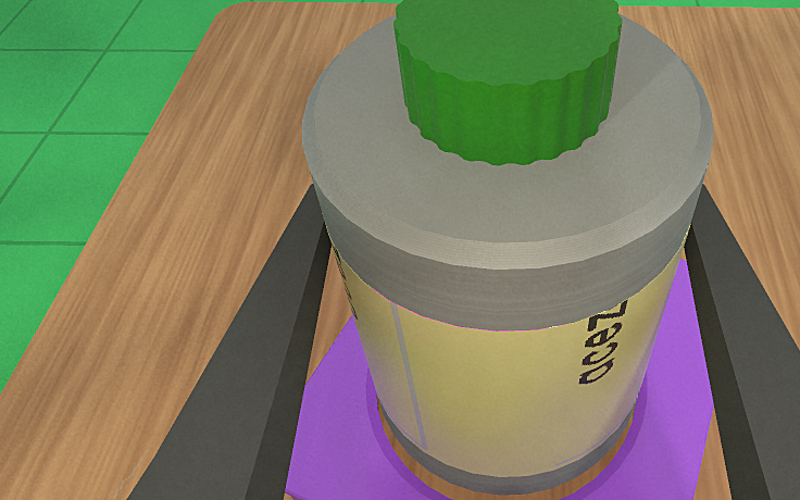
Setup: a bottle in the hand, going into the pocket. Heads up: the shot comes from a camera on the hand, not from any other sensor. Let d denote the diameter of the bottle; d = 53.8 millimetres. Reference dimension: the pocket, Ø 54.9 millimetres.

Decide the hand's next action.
It's lined up and straight, so push it straight in.
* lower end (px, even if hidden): [507, 362]
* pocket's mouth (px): [506, 370]
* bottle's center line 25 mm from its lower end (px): [507, 295]
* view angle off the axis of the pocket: 28 deg
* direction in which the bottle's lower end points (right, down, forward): [0.00, 0.69, 0.72]
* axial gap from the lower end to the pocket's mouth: 3.0 mm
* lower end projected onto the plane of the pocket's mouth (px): [507, 369]
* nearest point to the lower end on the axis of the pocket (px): [506, 363]
